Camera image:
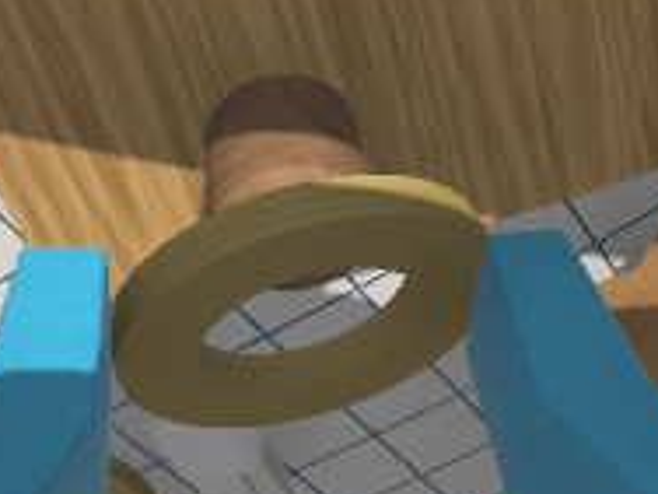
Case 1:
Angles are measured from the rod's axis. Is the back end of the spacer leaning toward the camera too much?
No
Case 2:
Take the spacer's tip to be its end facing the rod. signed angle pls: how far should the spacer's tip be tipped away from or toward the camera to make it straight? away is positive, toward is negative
+14°
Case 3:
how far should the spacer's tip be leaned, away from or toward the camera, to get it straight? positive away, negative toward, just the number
+14°
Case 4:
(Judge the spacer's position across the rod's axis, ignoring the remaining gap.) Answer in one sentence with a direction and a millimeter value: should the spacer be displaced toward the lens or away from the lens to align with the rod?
It should be displaced 0.8 mm toward the lens.
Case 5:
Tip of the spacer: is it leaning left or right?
Left.
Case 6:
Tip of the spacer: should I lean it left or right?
Right.
